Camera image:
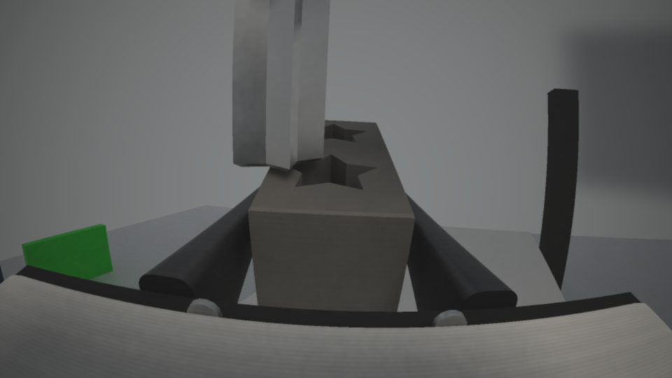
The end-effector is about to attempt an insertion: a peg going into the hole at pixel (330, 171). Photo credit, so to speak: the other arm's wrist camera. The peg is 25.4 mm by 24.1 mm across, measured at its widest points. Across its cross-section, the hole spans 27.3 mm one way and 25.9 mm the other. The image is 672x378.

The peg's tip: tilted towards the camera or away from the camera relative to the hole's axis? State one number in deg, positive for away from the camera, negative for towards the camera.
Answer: -6
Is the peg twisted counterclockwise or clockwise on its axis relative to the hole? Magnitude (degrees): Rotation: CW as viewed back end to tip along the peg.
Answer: 11 degrees clockwise
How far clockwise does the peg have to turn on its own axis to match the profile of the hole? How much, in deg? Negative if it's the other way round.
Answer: -11
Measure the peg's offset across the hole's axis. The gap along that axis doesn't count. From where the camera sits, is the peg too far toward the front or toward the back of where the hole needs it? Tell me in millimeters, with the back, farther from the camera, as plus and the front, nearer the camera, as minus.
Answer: +3.4 mm
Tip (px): [275, 161]
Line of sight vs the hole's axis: 68 degrees
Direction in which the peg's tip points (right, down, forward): [-0.05, 0.95, 0.32]
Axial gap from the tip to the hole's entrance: 1.5 mm
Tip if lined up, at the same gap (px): [330, 165]
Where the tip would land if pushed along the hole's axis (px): [276, 166]
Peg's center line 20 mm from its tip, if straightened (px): [275, 90]
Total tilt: 6 degrees
